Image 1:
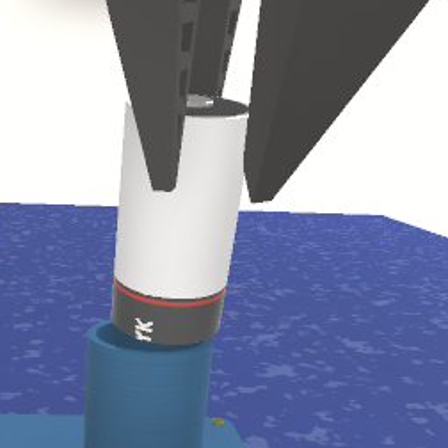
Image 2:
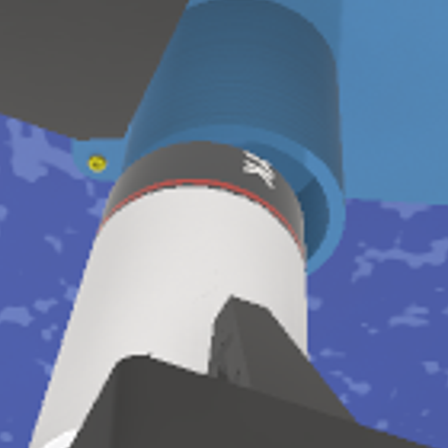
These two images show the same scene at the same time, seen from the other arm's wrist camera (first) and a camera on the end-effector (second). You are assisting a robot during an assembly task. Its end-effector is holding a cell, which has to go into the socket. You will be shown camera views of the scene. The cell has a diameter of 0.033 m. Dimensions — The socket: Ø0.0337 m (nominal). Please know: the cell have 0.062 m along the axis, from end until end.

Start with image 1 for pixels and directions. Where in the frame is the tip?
(165, 320)
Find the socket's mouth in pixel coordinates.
(150, 334)
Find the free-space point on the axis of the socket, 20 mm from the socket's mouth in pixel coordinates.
(154, 270)
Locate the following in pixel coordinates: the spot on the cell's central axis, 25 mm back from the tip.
(174, 240)
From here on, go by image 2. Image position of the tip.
(203, 229)
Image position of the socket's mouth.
(229, 217)
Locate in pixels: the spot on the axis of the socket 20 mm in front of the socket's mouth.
(222, 304)
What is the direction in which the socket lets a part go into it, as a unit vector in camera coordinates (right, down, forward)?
[0.08, -0.70, 0.71]
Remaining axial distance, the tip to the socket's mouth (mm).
5 mm
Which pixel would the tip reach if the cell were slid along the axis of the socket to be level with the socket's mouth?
(205, 208)
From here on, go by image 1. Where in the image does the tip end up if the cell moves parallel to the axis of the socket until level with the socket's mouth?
(163, 336)
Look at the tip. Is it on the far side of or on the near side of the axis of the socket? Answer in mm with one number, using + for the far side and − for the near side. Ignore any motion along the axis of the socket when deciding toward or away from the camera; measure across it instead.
-1
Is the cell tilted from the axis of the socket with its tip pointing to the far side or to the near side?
far side
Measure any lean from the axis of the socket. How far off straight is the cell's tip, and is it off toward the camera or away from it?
10.4°, away from the camera
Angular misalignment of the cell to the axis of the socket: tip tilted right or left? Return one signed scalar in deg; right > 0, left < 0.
-2.0
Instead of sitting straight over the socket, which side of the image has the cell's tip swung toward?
Left
